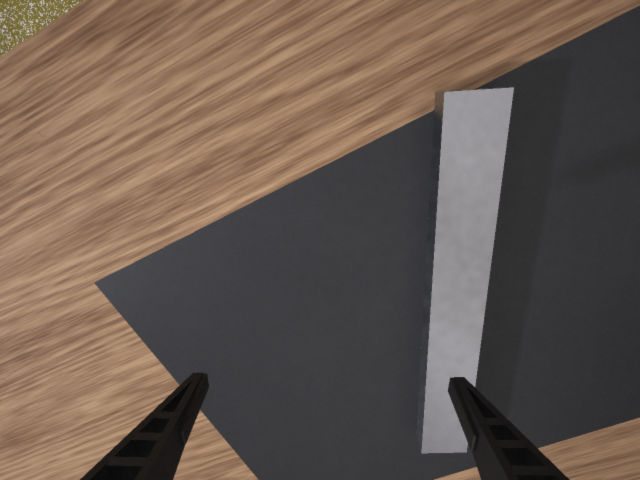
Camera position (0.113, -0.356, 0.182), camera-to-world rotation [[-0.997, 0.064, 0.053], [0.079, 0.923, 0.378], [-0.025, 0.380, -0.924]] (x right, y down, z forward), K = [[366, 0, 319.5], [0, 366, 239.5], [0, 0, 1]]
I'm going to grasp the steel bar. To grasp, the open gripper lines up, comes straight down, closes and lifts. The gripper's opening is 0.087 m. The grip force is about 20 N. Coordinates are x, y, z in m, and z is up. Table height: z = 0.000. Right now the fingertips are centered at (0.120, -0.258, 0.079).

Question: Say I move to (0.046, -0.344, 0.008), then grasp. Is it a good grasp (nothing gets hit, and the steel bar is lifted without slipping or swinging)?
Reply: No.

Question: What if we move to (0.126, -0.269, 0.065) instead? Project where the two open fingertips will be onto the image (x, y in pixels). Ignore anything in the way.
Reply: (200, 331) and (424, 334)

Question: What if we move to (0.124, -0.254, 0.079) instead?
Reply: (199, 388) and (436, 392)

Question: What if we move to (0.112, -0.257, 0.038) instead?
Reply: (251, 316) and (438, 319)

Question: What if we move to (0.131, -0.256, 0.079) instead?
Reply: (180, 385) and (417, 389)

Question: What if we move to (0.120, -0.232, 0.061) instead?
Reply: (232, 395) and (432, 398)

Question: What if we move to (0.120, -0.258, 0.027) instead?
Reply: (240, 302) and (416, 304)

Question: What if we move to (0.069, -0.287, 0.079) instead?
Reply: (344, 302) and (615, 305)
